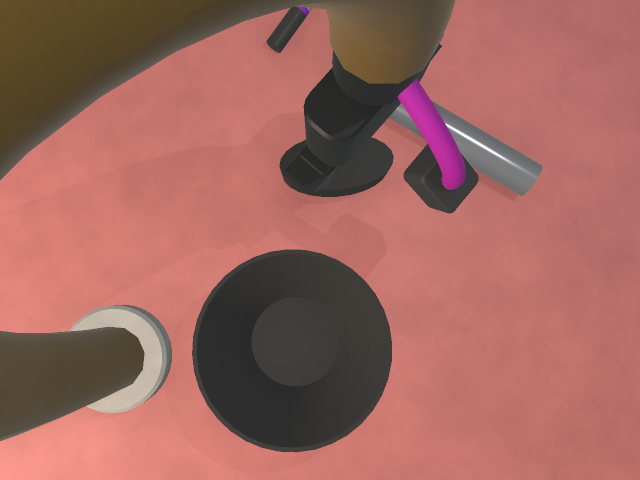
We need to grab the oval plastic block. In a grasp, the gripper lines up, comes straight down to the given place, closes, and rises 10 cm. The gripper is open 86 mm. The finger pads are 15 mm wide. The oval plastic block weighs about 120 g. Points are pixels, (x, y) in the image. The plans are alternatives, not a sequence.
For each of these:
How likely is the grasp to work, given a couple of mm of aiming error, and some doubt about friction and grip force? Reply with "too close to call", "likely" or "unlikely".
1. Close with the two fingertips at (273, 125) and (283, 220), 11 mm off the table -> unlikely
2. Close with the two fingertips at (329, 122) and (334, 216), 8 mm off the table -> likely
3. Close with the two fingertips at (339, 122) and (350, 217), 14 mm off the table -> likely
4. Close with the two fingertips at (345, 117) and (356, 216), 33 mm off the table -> too close to call
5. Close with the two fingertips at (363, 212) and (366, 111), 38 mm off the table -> unlikely
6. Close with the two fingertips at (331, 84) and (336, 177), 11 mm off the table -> unlikely
